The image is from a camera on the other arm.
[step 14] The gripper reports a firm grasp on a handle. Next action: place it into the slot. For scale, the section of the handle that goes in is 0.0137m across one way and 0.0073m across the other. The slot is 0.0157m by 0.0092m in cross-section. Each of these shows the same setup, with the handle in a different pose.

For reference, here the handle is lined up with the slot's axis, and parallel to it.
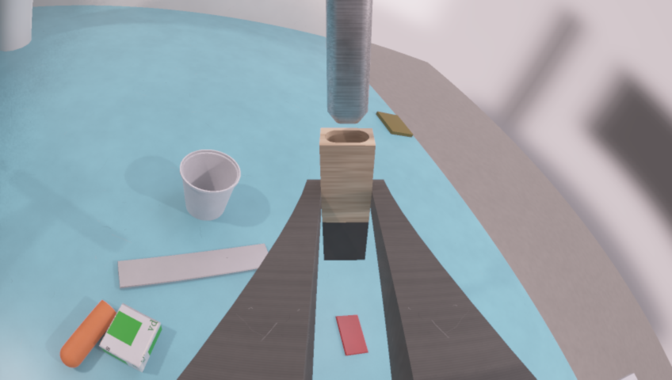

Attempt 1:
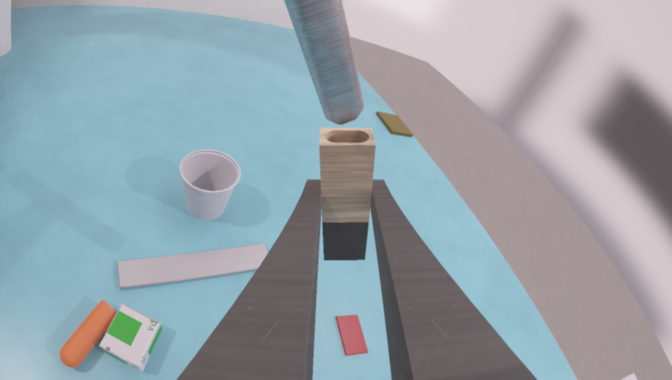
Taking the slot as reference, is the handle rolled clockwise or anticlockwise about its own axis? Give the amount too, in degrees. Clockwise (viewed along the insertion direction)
15° anticlockwise

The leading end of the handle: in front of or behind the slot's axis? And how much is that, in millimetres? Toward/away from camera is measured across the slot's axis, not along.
0.5 mm in front

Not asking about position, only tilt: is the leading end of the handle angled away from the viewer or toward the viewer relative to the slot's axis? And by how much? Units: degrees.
21° away
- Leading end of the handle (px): (346, 118)

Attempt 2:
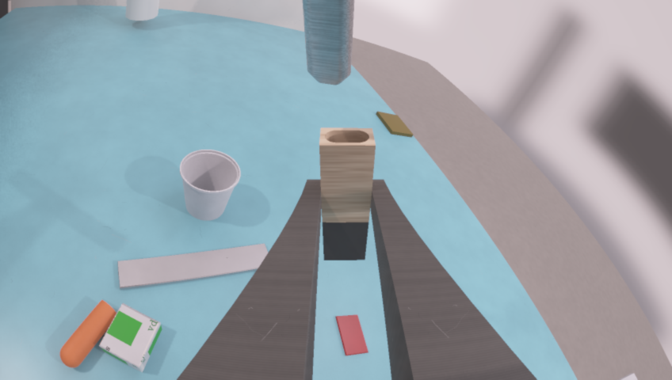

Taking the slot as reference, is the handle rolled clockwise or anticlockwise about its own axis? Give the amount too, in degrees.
12° clockwise

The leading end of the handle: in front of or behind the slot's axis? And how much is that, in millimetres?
0.3 mm in front

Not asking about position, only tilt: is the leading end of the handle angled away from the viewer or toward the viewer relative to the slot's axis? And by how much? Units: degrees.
22° away
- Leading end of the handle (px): (329, 79)

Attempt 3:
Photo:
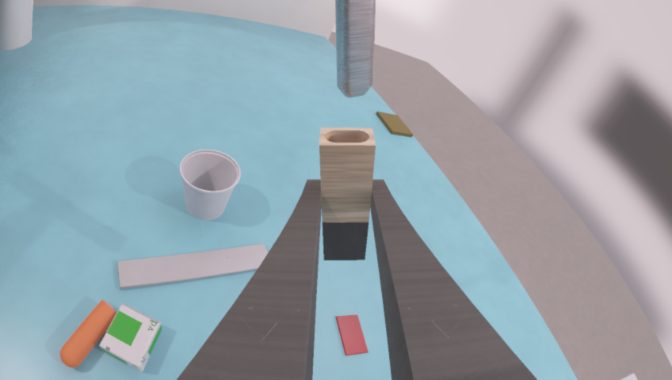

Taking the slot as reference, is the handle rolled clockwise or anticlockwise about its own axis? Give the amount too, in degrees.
22° anticlockwise

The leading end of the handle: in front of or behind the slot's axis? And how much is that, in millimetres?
13.3 mm behind

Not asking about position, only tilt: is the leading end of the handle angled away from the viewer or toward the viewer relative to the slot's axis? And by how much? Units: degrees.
5° away
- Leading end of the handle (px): (355, 94)

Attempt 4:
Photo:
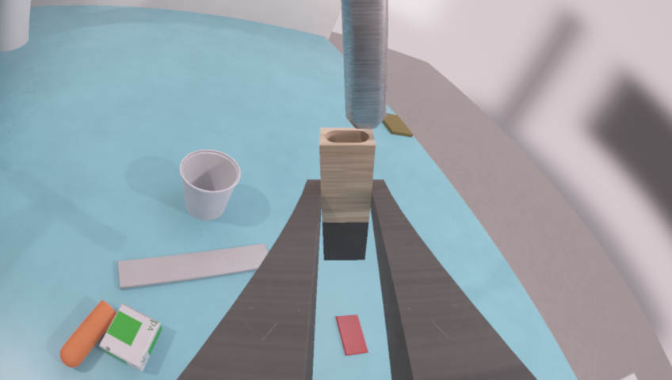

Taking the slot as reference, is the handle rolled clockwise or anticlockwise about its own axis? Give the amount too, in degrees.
0°

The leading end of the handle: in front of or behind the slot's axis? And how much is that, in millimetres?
0.5 mm in front

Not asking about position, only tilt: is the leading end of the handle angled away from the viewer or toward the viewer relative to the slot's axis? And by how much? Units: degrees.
1° away
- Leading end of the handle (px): (365, 126)

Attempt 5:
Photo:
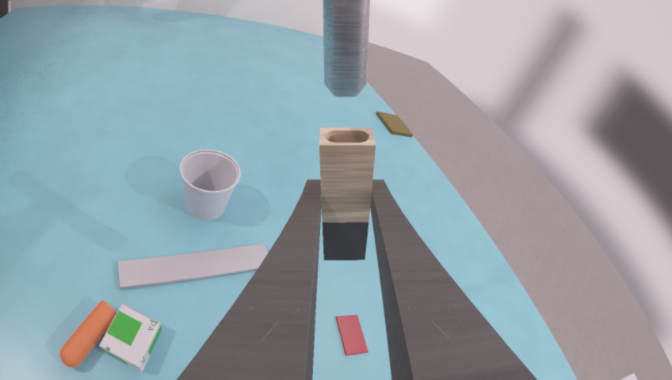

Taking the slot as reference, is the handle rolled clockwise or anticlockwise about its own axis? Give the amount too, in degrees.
0°

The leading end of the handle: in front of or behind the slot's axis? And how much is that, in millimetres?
0.1 mm in front

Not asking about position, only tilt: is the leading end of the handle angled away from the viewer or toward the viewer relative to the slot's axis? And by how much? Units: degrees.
0°
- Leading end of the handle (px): (345, 94)

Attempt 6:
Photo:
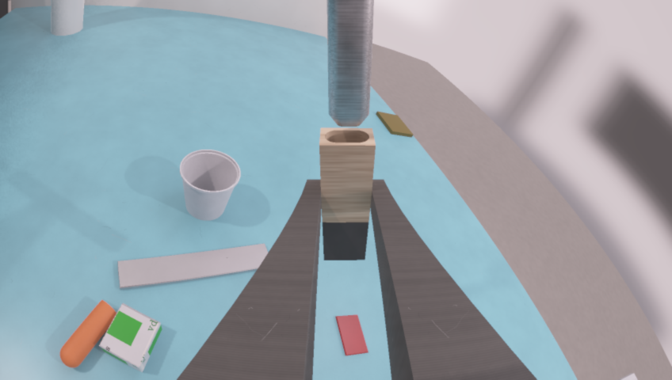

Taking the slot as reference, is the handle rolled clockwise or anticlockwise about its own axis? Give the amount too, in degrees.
0°

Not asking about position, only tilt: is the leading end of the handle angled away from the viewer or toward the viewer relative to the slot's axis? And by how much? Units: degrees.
0°
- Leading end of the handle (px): (348, 123)

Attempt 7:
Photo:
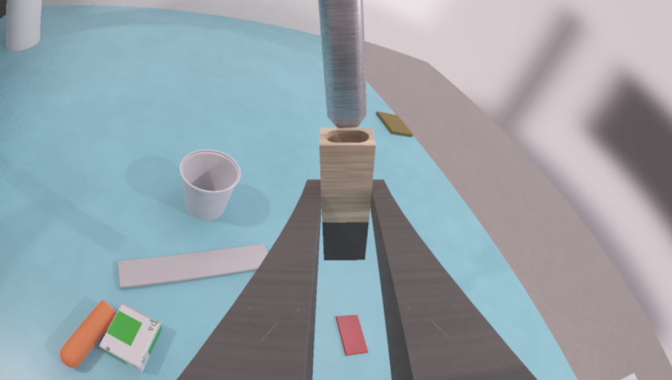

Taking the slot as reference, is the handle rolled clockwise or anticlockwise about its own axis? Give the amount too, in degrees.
0°

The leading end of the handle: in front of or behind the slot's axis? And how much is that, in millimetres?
2.1 mm behind

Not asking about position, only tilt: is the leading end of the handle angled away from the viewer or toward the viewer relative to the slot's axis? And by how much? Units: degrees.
4° toward
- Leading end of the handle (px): (347, 125)
